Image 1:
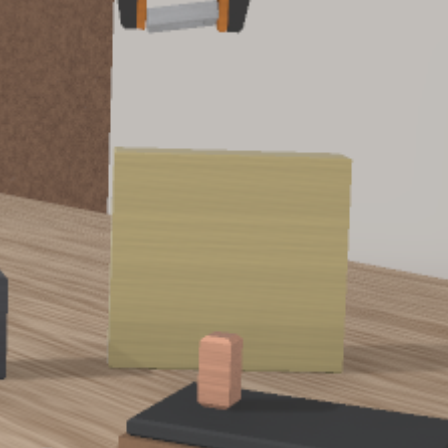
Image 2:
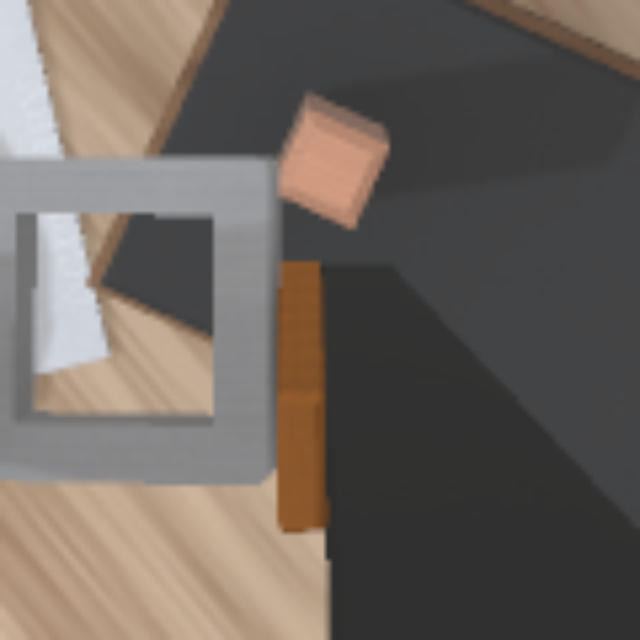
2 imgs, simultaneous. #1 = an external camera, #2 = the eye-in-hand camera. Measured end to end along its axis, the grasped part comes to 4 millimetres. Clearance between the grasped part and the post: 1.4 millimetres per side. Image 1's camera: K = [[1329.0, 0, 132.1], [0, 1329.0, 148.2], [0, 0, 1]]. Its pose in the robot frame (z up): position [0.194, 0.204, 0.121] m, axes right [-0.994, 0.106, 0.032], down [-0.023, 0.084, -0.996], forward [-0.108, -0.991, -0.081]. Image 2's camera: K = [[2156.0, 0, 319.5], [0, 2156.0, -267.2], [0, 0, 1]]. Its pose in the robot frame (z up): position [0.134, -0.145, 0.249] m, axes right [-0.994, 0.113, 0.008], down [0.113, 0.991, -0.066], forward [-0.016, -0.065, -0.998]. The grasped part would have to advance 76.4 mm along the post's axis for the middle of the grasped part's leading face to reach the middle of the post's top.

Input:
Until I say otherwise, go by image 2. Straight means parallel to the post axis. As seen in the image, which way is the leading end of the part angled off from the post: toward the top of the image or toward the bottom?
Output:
bottom
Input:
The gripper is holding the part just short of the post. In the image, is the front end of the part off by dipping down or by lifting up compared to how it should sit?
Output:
down
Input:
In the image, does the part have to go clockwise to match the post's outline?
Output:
Yes.
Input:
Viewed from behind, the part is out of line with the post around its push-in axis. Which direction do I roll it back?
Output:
Clockwise
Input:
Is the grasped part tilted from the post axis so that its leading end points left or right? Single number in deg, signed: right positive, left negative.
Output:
8.6
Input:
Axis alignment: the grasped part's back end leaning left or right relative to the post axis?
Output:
left
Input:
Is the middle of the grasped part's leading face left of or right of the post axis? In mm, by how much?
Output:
12.3 mm left
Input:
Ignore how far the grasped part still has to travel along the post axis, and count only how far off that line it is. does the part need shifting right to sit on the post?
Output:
yes
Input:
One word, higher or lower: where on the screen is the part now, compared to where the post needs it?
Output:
higher
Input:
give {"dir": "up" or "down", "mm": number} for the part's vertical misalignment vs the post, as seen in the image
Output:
{"dir": "up", "mm": 2.4}
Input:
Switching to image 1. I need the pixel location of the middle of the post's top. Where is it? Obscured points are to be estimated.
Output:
[221, 334]
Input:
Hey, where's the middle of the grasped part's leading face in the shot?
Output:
[182, 25]
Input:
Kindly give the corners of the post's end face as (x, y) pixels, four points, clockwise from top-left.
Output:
[206, 335], [215, 331], [236, 334], [228, 338]
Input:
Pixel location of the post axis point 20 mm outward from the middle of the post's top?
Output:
[224, 255]
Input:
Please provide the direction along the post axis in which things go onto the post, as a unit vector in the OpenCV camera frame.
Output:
[-0.03, 1.00, 0.08]
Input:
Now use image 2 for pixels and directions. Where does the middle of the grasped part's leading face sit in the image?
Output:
[131, 311]
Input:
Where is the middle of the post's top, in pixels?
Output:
[330, 170]
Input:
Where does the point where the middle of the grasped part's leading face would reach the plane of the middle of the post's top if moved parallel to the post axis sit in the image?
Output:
[196, 144]
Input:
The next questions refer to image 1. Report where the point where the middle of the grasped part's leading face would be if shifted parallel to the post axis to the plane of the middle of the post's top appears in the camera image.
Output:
[171, 331]
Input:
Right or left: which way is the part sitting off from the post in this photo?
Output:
left
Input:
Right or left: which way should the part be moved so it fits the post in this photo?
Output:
right
